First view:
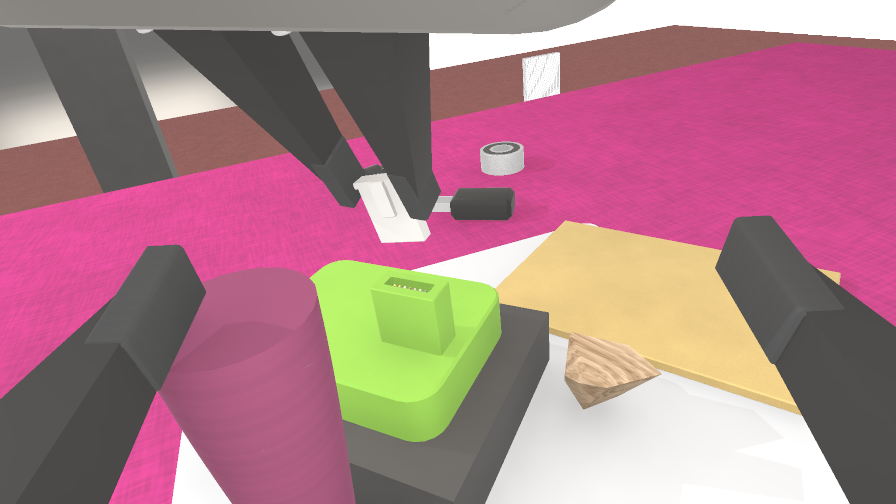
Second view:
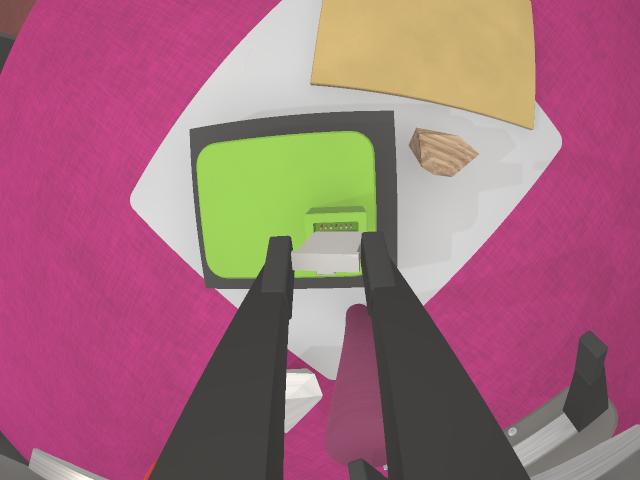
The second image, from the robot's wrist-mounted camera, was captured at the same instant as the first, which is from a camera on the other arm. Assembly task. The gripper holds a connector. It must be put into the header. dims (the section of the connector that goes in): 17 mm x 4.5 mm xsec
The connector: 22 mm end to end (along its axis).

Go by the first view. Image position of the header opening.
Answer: (409,284)

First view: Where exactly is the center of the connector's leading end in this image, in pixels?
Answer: (405,238)

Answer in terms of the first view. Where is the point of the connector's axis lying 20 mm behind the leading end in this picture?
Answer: (383,182)

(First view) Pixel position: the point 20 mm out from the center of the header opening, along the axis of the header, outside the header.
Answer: (400,231)

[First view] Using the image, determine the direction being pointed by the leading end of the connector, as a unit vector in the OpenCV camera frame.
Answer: [0.30, 0.83, 0.46]

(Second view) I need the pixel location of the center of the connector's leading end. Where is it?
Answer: (339,237)

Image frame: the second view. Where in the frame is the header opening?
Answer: (335,228)

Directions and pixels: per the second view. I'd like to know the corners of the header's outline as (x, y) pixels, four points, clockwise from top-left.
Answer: (313,223), (358,221), (358,234), (313,235)

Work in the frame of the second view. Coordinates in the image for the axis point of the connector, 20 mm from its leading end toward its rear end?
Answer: (325,260)

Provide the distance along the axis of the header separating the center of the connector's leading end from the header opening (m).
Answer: 0.0177 m

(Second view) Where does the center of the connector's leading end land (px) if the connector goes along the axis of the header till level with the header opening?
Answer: (340,228)

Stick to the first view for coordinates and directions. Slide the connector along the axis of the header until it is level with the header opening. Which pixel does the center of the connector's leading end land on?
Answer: (413,285)

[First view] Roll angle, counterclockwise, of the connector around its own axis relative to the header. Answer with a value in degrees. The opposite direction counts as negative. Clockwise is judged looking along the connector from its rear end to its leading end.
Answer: 0

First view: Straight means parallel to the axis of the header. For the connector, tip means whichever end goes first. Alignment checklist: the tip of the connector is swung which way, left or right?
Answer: right

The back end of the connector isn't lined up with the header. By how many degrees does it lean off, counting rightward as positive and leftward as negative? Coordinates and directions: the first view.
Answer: -11°
